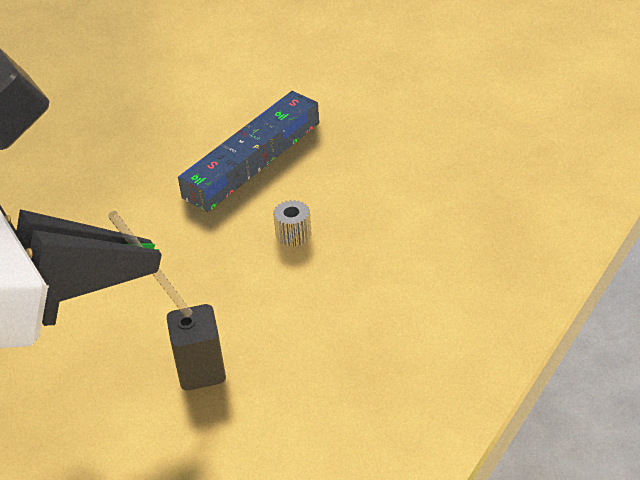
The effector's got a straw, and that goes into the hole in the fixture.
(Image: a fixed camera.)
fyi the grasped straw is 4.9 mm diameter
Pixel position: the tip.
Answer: (188, 313)
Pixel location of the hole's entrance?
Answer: (186, 321)
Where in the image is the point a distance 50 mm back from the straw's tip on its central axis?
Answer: (143, 255)
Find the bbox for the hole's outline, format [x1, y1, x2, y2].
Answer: [180, 317, 191, 325]
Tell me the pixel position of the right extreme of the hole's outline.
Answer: (191, 320)
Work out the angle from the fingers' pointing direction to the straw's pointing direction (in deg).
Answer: 48 degrees
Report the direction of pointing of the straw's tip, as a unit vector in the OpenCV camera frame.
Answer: [0.37, 0.64, 0.67]
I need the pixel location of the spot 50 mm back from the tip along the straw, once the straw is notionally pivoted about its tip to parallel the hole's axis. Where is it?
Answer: (175, 247)
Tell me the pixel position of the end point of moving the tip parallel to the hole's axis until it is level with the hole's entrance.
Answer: (191, 327)
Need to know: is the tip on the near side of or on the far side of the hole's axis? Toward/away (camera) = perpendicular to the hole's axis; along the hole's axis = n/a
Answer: Near side
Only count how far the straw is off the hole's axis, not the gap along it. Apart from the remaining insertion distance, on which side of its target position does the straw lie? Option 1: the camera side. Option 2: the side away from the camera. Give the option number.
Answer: 1
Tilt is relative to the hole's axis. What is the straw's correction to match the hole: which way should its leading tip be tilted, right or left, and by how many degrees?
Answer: Left, 19 degrees
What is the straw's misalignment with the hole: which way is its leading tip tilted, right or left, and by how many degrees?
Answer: Right, 19 degrees
